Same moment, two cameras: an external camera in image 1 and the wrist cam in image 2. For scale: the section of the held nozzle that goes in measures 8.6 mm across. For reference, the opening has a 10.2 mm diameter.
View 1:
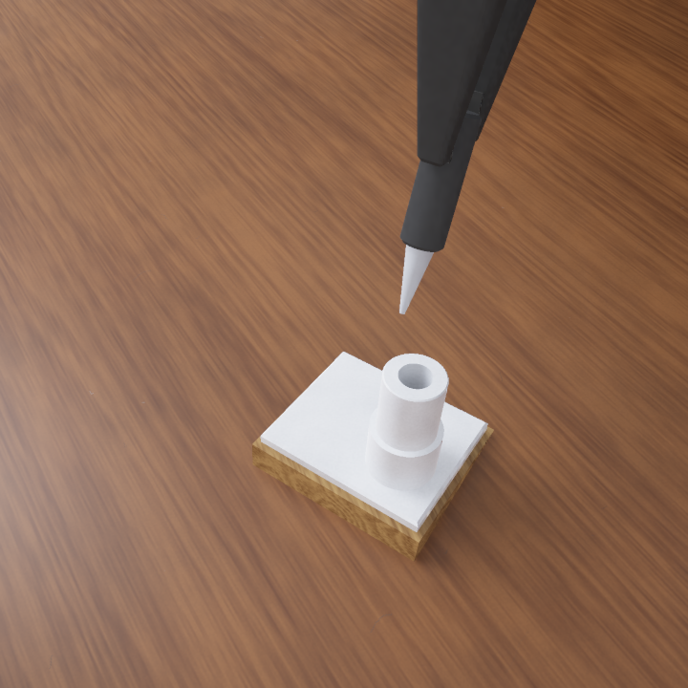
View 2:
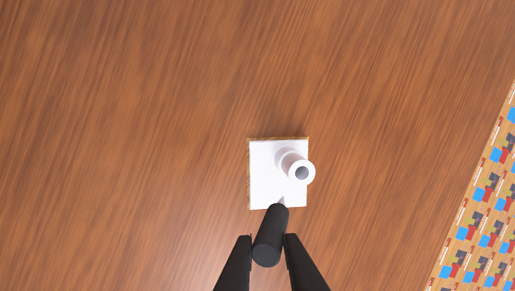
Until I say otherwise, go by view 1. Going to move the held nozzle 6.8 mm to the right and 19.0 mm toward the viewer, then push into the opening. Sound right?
No. Swing the held nozzle's back end 6° to the left and 20° toward the viewer, pivoting on its tip. Then make that move, and slide it straight in.
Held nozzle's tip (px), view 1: (402, 312)
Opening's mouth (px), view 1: (415, 376)
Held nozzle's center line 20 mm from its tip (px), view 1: (419, 250)
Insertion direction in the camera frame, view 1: [-0.05, 0.72, 0.69]
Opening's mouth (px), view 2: (302, 173)
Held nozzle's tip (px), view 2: (283, 196)
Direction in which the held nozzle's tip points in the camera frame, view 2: [0.23, -0.20, 0.95]
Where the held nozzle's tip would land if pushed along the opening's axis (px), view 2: (280, 193)
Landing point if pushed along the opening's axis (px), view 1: (399, 328)
